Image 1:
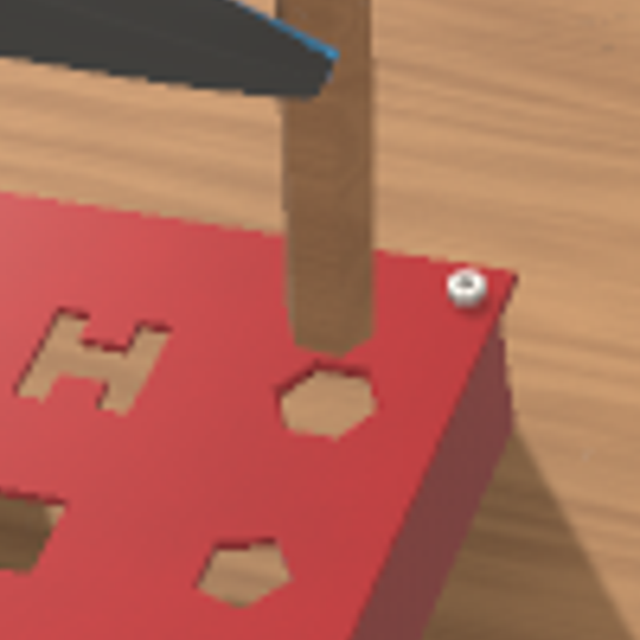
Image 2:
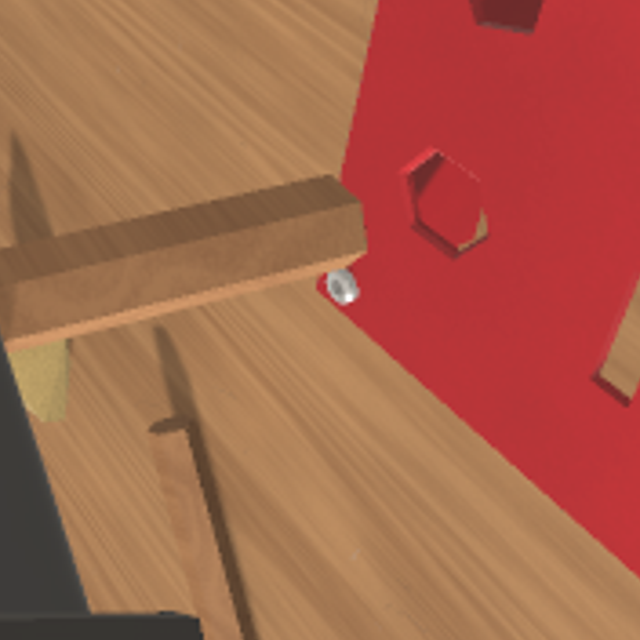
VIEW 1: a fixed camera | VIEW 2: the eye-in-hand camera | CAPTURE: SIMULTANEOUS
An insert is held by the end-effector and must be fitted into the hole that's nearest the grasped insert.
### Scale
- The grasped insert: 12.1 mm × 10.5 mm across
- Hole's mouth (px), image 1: [326, 398]
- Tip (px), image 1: [331, 325]
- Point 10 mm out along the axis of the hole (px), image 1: [316, 343]
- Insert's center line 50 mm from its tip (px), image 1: [324, 39]
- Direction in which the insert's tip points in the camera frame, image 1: [-0.04, 0.66, 0.75]
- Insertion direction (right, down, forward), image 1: [0.07, 0.69, 0.72]
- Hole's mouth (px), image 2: [441, 203]
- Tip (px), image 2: [339, 220]
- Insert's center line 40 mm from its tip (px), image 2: [44, 291]
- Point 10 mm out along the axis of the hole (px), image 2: [381, 226]
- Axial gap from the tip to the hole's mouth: 14.3 mm
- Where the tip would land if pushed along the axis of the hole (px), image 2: [426, 189]
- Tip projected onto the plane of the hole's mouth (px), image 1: [345, 404]
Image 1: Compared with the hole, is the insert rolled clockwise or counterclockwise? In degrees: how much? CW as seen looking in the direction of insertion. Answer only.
0°
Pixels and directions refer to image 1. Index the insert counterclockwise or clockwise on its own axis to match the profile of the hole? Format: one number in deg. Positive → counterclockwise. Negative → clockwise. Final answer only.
0
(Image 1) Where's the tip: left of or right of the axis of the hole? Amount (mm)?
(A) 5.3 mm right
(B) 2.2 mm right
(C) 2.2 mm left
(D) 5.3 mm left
B
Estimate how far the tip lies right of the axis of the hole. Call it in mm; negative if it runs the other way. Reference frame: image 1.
2.2
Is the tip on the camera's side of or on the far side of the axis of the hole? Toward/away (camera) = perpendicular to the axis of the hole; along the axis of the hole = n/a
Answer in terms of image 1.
Camera's side
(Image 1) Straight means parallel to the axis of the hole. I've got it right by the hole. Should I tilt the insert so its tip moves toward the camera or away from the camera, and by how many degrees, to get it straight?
Tip toward the camera, 4°
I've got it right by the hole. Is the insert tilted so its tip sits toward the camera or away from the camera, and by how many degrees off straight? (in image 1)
Tip away from the camera, 4°
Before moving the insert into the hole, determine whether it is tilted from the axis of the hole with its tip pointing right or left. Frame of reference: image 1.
Left
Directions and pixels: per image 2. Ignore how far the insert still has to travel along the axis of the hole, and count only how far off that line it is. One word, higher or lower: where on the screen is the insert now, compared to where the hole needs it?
higher
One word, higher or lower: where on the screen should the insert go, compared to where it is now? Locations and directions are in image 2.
lower
